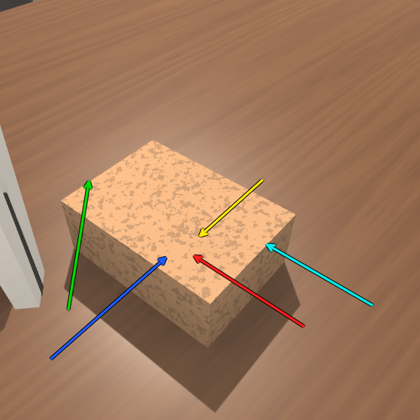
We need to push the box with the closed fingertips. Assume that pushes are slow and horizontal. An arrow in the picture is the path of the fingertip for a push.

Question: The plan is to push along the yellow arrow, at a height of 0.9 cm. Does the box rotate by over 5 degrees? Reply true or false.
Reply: true
